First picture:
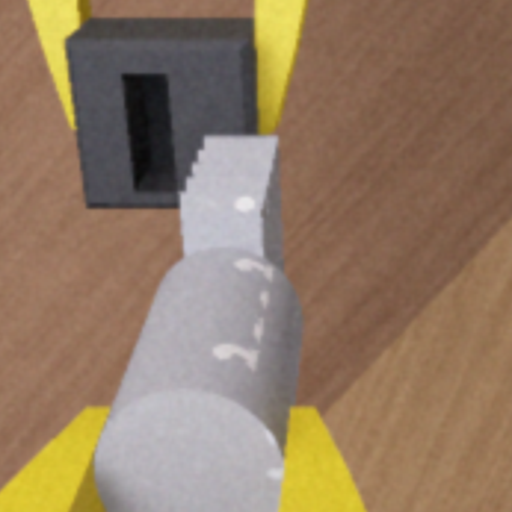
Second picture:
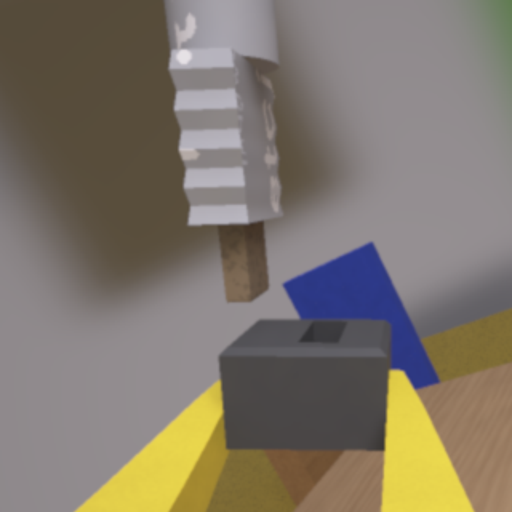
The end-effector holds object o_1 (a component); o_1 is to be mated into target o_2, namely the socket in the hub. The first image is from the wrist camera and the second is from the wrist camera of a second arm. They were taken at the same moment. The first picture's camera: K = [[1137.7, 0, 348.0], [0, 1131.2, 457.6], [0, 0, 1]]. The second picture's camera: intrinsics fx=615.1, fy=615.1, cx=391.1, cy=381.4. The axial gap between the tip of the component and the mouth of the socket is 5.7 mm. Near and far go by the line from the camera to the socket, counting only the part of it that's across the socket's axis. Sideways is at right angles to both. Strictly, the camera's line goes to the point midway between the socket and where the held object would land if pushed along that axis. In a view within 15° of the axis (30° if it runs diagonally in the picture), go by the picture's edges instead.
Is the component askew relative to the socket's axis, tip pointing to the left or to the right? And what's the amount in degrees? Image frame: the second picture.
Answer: 1.8° right
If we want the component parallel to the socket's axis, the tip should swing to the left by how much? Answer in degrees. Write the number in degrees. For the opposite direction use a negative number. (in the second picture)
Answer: 1.8
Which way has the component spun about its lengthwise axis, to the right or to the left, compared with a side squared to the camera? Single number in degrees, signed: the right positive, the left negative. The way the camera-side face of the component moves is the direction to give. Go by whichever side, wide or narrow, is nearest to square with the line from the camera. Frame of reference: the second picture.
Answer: -14.6
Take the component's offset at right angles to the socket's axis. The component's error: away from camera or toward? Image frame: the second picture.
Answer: Away from the camera.
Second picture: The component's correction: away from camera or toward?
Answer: Toward the camera.
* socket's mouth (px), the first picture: (150, 134)
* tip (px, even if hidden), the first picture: (255, 210)
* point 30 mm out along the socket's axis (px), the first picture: (114, 187)
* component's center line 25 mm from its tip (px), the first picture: (243, 261)
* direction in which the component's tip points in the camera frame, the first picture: [0.01, -0.52, 0.85]
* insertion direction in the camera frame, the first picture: [0.04, -0.52, 0.85]
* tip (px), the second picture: (249, 295)
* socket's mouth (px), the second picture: (324, 331)
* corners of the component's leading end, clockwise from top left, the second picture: (227, 302), (247, 290), (268, 289), (251, 302)
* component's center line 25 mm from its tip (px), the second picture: (238, 184)
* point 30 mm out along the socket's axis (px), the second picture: (320, 186)
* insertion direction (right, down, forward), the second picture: [0.00, 0.96, 0.29]
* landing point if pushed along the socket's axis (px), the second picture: (250, 319)
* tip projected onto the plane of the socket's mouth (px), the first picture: (258, 200)
